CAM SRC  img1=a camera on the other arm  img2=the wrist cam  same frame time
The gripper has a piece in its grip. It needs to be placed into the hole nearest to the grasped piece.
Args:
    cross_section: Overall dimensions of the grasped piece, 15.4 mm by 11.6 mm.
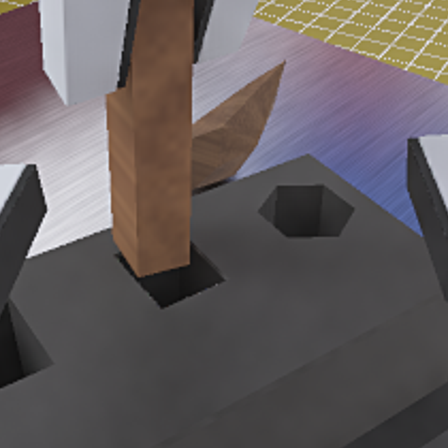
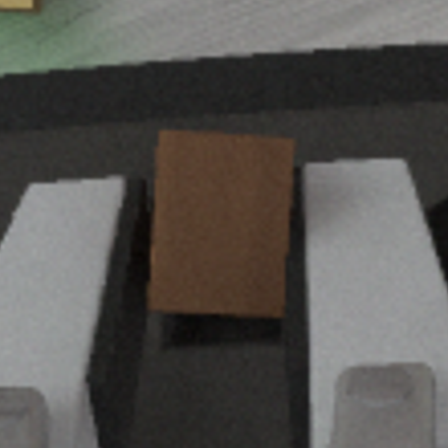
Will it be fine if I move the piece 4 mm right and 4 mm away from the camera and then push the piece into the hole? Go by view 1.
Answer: No. That move goes the wrong way. Tilt the piece's back end 5° toward the camera, pivoting on its tip. Roll it 8° counterclockwise, as seen from its back end. Shift the piece 4 mm right and 4 mm toward the camera. Then guide it straight in.
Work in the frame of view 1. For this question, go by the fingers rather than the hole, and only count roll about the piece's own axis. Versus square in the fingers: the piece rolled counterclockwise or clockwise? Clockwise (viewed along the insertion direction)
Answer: clockwise
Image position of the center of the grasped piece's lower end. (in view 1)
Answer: (150, 251)
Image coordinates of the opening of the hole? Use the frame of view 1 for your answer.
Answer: (170, 266)
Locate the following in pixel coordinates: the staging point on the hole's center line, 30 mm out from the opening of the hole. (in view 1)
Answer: (165, 148)
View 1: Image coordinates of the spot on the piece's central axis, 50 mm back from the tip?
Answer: (146, 25)
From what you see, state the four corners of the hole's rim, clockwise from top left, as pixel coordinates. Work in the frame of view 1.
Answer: (116, 255), (178, 231), (225, 278), (162, 307)
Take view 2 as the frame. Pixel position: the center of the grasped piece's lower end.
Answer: (203, 229)
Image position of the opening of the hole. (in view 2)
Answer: (219, 271)
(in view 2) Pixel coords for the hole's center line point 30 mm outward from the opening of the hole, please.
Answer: (211, 295)
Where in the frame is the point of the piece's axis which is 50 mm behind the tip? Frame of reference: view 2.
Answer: (216, 225)
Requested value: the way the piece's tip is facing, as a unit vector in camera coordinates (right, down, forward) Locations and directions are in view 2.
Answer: [-0.08, -0.06, 0.99]
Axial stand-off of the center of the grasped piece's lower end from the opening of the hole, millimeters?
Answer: 1 mm
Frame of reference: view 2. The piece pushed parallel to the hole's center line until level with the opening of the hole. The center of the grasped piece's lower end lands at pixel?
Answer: (203, 228)
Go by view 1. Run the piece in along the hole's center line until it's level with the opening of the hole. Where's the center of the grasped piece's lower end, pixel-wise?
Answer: (150, 255)
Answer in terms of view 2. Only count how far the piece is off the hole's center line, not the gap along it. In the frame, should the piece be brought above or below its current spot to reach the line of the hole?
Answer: Below
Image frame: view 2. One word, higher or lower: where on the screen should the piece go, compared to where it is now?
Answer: lower
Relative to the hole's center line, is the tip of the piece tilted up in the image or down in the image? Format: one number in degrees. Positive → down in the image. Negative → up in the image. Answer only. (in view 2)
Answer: 4
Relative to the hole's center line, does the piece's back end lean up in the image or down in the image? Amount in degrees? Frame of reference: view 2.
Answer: up, 4°
